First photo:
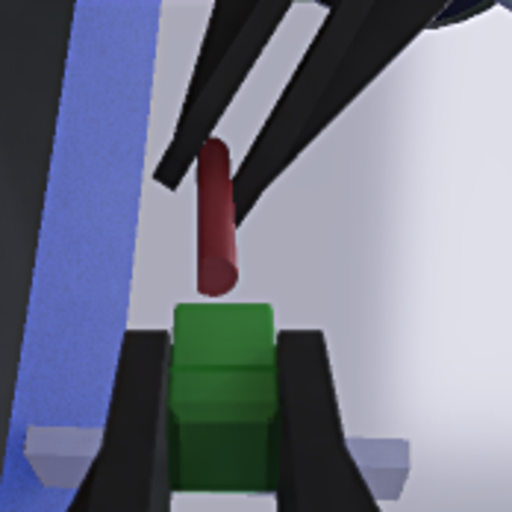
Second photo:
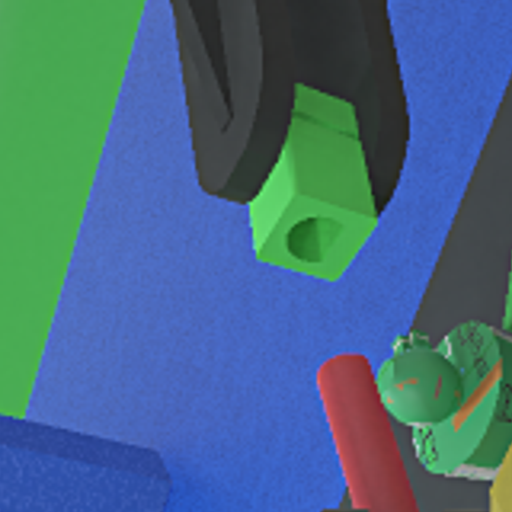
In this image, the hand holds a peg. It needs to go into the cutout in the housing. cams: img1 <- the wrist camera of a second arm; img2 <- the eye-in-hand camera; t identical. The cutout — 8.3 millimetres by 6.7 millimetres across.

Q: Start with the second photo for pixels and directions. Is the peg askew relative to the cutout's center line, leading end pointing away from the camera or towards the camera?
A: Away

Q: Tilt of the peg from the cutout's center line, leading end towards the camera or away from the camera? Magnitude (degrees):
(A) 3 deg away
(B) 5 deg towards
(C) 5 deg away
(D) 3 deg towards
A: C

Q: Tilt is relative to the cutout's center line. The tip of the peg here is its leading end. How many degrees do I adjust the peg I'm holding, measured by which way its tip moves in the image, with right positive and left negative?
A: 5°

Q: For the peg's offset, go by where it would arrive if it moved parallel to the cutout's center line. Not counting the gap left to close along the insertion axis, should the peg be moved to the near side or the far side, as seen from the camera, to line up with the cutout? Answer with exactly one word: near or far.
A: near

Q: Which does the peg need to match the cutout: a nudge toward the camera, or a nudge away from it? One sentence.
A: It needs a nudge toward the camera.
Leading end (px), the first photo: [213, 277]
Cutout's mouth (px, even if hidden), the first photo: [223, 344]
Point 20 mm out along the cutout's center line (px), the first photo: [223, 274]
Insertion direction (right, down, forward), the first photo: [0.00, 0.52, -0.85]
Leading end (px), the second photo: [344, 374]
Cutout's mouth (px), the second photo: [316, 239]
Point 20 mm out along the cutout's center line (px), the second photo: [337, 357]
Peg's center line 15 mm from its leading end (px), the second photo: [373, 464]
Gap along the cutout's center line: 21.4 mm
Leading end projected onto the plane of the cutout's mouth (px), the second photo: [322, 248]
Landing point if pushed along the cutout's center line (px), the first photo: [212, 352]

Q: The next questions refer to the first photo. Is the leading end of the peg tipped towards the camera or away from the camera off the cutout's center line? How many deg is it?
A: 7 deg away

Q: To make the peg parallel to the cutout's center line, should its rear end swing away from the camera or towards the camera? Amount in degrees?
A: 7 deg away

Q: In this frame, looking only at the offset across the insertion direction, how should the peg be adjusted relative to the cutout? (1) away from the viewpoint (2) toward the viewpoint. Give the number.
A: 2

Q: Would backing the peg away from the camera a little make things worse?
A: Yes

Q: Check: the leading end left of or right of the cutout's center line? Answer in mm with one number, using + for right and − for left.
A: -1.5
